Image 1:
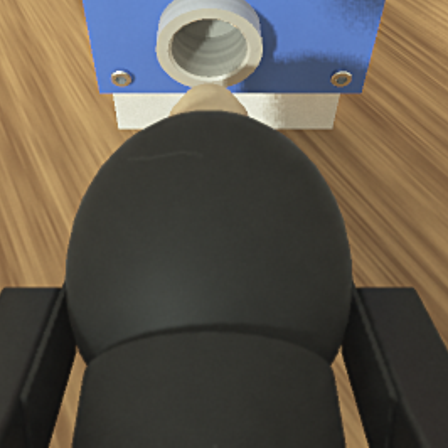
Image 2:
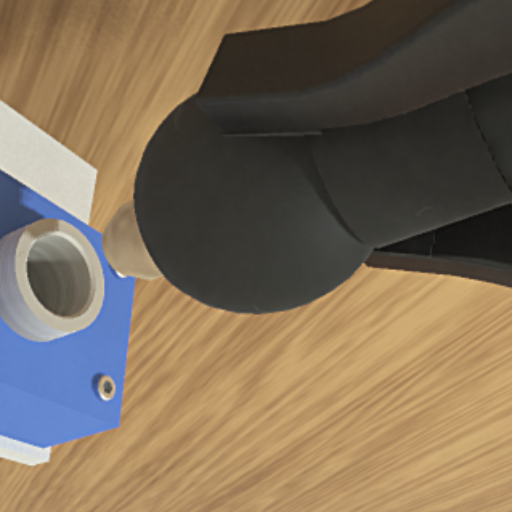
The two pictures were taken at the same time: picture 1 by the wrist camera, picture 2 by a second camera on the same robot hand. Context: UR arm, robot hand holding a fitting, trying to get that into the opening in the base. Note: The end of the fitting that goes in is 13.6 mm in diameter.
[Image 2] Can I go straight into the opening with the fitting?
Yes. It's lined up and straight, so slide it straight in.
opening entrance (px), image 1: (209, 51)
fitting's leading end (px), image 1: (208, 102)
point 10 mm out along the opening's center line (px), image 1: (209, 87)
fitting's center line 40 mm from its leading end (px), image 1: (208, 350)
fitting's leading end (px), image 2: (121, 248)
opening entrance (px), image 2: (62, 273)
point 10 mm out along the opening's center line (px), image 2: (106, 256)
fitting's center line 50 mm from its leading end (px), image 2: (388, 142)
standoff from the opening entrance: 13 mm
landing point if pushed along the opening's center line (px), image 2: (63, 271)
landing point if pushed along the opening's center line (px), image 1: (208, 53)
